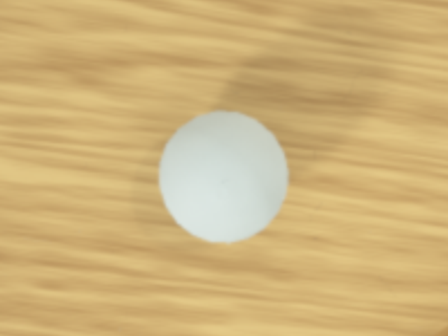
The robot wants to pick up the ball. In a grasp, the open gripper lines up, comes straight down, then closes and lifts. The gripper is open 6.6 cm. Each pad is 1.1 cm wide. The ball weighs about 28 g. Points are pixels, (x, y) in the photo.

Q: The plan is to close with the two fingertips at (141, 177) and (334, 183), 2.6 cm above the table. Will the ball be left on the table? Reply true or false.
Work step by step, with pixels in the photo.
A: Way in: clear.
The fingers overlap it by 1.8 cm from their tips.
Width at the pads: 4.2 cm
Once gripped, the pads press on it about 10° from head-on.
Weight: about 28 g
Center of mass: (223, 177), 0.0 cm horizontally from the middle of where it's gripped
The pads can hold that.
Answer: false
